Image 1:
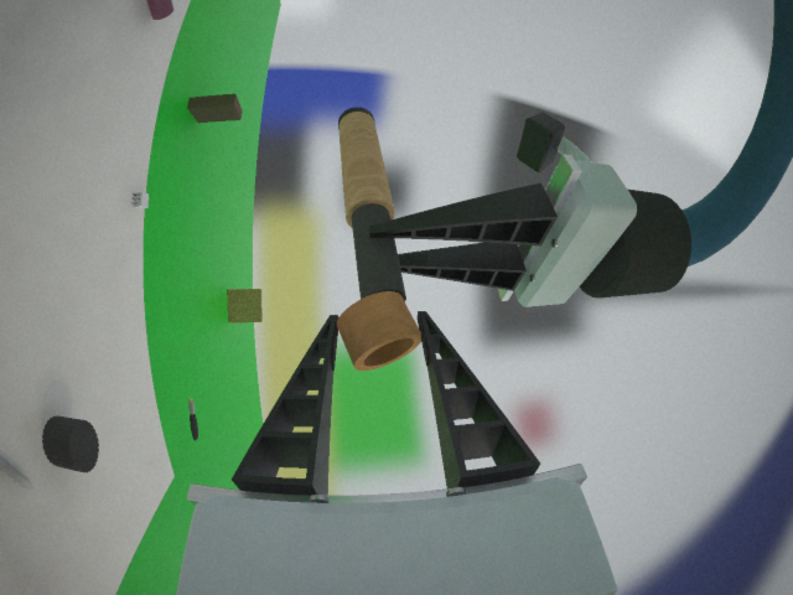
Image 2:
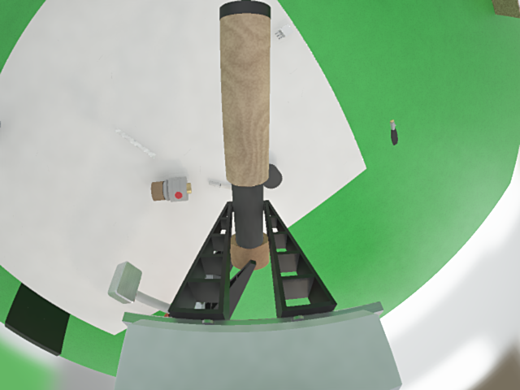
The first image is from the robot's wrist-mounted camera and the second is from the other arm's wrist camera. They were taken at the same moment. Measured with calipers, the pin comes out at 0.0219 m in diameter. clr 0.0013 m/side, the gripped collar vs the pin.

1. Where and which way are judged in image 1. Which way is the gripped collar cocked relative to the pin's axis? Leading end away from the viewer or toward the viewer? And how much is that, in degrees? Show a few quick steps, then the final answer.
Leading end at (370, 312)
20 mm back along its center line: (387, 349)
If it were straight, that would be at (375, 352)
The difference has a component of 0.4 px away from the viewer
At about 0.78 px/mm, that's 0.4 / 0.78 = 0.5 mm
Its back end leans asin(0.5 / 20) = 1° that way, so its leading end points toward the viewer
Final answer: 1° toward
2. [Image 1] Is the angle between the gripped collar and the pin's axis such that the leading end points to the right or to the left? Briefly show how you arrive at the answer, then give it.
Leading end at (370, 312)
20 mm back along its center line: (387, 349)
If it were straight, that would be at (375, 352)
The difference has a component of 12.1 px to the right
At about 2.25 px/mm, that's 12.1 / 2.25 = 5.4 mm
Its back end leans asin(5.4 / 20) = 16° that way, so its leading end points to the left
Final answer: Left
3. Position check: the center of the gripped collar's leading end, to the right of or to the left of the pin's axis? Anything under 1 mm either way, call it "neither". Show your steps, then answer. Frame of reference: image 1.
Leading end at (370, 312), pin at (383, 301)
Gap along the axis ≈ 5.2 mm
Pushed straight on, it lands at (368, 303)
Its miss has a component of 15.2 px to the left
Scale that way ≈ 2.1 px/mm
Offset = 15.2 / 2.1 = 7.2 mm
Final answer: Left
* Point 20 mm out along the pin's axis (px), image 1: (390, 339)
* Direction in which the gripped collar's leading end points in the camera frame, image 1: [-0.42, -0.80, 0.43]
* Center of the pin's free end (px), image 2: (249, 239)
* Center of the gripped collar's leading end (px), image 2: (249, 238)
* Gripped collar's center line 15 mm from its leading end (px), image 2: (250, 253)
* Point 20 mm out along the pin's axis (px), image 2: (250, 256)
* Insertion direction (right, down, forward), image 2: [0.00, -0.86, -0.51]
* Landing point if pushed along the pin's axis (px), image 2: (249, 233)
